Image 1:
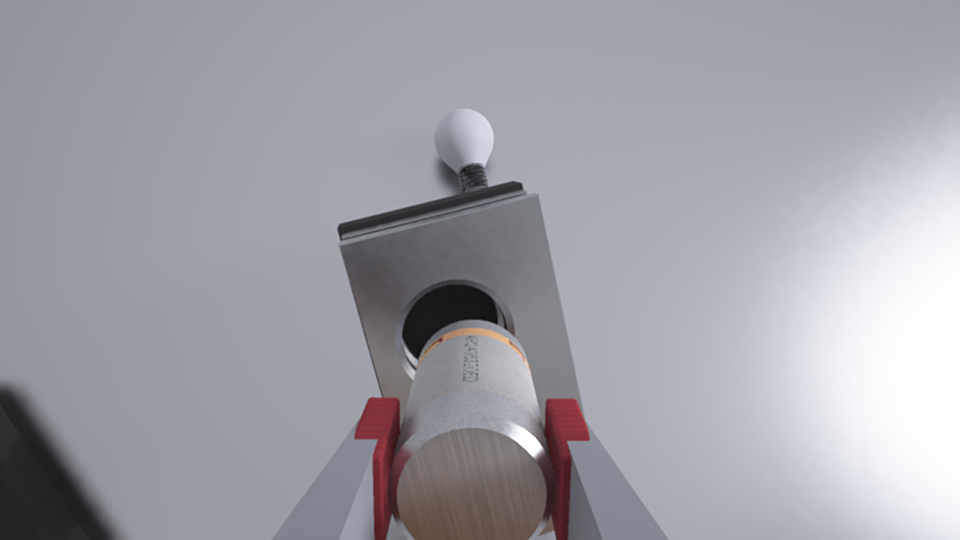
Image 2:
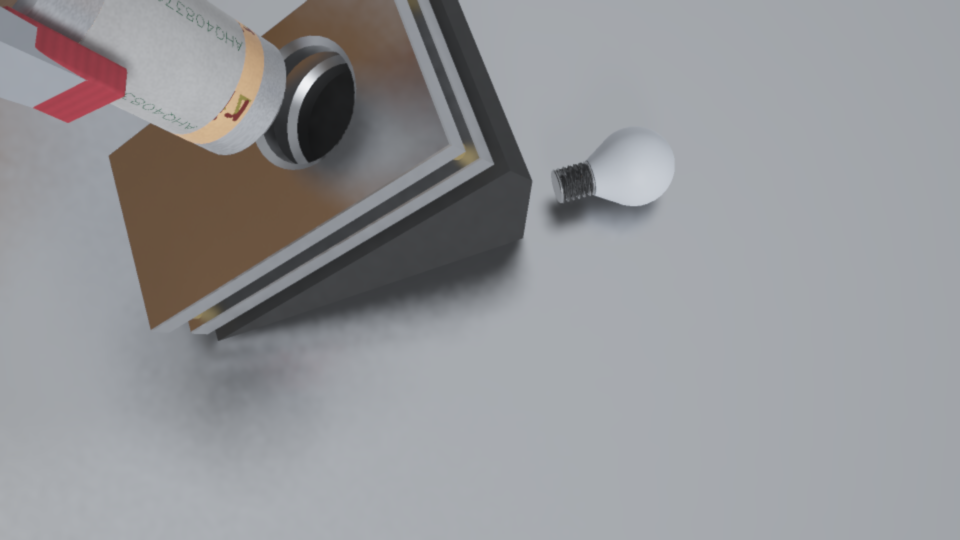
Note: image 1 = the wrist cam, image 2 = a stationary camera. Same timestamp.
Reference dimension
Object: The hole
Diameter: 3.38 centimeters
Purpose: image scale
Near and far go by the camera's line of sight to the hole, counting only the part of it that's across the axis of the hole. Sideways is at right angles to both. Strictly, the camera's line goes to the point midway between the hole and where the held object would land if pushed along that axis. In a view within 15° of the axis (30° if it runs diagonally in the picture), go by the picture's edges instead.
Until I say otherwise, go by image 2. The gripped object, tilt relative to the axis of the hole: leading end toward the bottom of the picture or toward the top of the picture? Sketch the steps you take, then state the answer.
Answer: Leading end at (245, 100)
30 mm back along its center line: (149, 45)
If it were straight, that would be at (150, 63)
The difference has a component of 16.5 px toward the top of the picture
At about 4.37 px/mm, that's 16.5 / 4.37 = 3.8 mm
Its back end leans asin(3.8 / 30) = 7° that way, so its leading end points toward the bottom of the picture
=> down
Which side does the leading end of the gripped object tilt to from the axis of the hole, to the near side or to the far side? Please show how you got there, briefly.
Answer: Leading end at (245, 100)
30 mm back along its center line: (149, 45)
If it were straight, that would be at (150, 63)
The difference has a component of 8.3 px to the far side
At about 2.81 px/mm, that's 8.3 / 2.81 = 3.0 mm
Its back end leans asin(3.0 / 30) = 6° that way, so its leading end points to the near side
=> near side
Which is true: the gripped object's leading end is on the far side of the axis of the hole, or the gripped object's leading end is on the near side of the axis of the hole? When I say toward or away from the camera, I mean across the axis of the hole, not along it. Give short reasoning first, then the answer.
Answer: Image 2: leading end at (245, 100), hole at (301, 102)
Image 1: leading end at (473, 370), hole at (456, 338)
Let g be the gap along the axis, d the offset away from image 2's camera, and s the offset downward in image 2
s ≈ 4.9 mm
In image 2 it looks 13.4 mm out along the axis: 0.7 g + 0.72 d - 0.01 s = 13.4
In image 1 it looks 0.7 mm across the axis (right is positive): -0.83 d + 0.55 s = 0.7
Solving: g = 16.7 mm, d = 2.4 mm
=> far side
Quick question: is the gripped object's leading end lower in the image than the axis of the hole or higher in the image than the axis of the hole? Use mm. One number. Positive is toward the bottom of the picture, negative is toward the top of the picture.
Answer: +4.9
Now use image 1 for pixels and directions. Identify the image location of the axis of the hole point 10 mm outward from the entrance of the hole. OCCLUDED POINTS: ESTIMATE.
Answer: (460, 348)
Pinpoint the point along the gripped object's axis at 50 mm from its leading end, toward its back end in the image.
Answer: (472, 458)
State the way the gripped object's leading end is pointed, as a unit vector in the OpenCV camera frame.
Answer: [-0.01, -0.20, 0.98]
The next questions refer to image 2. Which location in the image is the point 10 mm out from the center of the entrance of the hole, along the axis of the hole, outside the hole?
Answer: (276, 92)
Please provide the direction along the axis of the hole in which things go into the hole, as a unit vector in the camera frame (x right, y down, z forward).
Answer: [0.49, 0.09, 0.87]
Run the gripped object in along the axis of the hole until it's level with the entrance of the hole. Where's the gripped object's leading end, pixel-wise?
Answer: (289, 116)
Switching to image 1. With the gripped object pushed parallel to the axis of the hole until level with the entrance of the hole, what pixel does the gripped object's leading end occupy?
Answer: (464, 352)
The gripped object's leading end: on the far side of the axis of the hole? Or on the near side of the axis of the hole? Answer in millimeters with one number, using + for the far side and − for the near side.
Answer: +5.5
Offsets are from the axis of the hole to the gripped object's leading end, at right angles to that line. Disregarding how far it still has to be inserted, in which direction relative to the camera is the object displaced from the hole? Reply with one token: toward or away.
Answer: away
